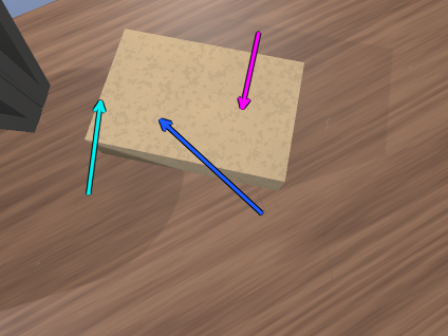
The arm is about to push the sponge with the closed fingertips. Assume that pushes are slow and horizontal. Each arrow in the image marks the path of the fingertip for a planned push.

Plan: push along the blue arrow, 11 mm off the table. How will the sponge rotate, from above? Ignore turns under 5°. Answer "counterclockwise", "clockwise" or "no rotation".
clockwise
